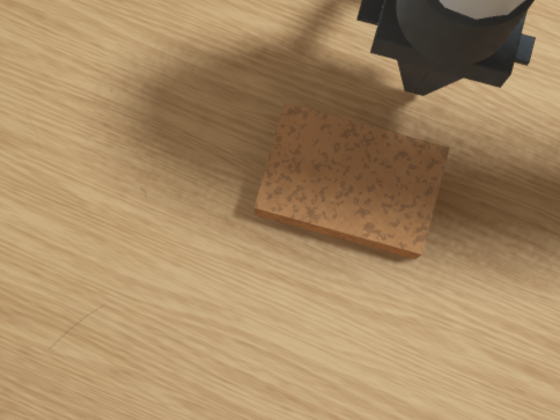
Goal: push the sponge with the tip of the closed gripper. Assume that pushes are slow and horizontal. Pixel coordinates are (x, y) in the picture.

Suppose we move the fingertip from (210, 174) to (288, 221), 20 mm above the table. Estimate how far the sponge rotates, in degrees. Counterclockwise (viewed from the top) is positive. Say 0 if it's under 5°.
18
